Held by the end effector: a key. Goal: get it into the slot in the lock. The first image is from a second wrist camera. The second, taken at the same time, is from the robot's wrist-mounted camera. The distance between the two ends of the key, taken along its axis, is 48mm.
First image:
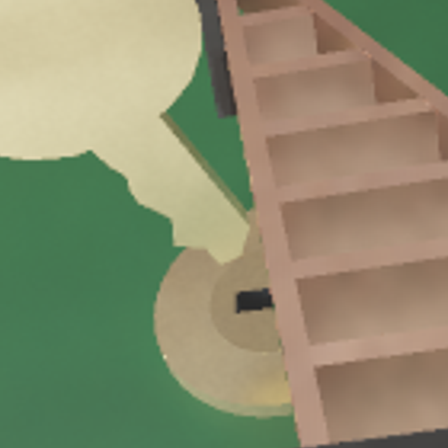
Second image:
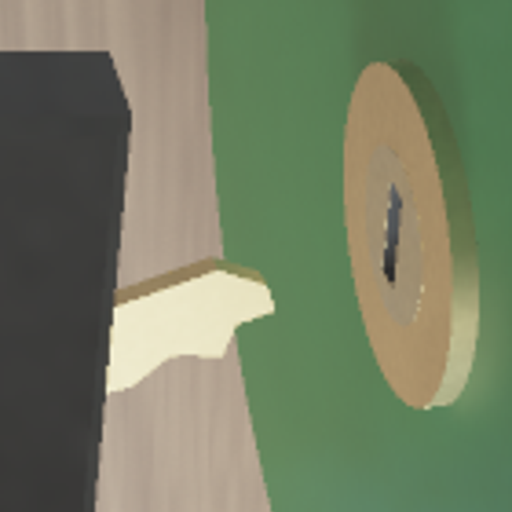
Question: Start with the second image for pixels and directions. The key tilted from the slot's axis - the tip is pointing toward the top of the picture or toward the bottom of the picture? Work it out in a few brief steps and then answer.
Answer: Tip at (267, 291)
10 mm back along its center line: (139, 336)
If it were straight, that would be at (132, 306)
The difference has a component of 30.8 px toward the bottom of the picture
At about 13.33 px/mm, that's 30.8 / 13.33 = 2.3 mm
Its back end leans asin(2.3 / 10) = 13° that way, so its tip points toward the top of the picture
So: Up
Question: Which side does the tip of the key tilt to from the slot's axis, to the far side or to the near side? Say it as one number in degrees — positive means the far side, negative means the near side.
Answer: -6
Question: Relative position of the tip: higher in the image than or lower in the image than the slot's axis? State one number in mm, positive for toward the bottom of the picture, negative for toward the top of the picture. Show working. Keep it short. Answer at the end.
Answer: Tip at (267, 291), slot at (392, 235)
Gap along the axis ≈ 9.8 mm
Pushed straight in, it lands at (399, 276)
Its miss has a component of 41.4 px toward the bottom of the picture
Scale that way ≈ 13.45 px/mm
Offset = 41.4 / 13.45 = 3.1 mm
So: 3.1
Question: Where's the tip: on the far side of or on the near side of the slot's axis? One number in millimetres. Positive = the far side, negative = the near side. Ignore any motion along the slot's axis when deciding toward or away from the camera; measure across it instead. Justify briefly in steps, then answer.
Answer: The second image: tip at (267, 291), slot at (392, 235)
The first image: tip at (229, 252), slot at (274, 297)
Let g be the gap along the axis, d the offset away from the second image's camera, and s the offset downward in the second image
s ≈ 3.1 mm
In the second image it looks 9.3 mm out along the axis: 0.96 g + 0.27 d = 9.3
In the first image it looks 5.4 mm out along the axis: 0.67 g + 0.67 d - 0.31 s = 5.4
Solving: g = 9.8 mm, d = -0.3 mm
So: -0.3
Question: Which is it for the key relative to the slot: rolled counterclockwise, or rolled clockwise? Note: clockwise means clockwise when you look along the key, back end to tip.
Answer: Counterclockwise
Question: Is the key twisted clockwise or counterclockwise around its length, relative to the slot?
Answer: Counterclockwise
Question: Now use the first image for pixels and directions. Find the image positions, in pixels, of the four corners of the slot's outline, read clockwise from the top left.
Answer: (234, 292), (313, 281), (314, 302), (234, 313)
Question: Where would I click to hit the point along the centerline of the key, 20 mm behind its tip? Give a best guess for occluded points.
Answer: (123, 127)
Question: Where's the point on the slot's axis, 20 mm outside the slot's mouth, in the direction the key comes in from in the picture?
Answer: (224, 159)
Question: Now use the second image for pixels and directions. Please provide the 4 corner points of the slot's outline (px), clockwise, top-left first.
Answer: (391, 179), (402, 200), (393, 290), (383, 268)
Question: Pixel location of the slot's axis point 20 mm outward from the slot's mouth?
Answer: (124, 265)
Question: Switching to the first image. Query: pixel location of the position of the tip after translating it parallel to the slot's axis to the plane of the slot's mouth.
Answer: (253, 317)
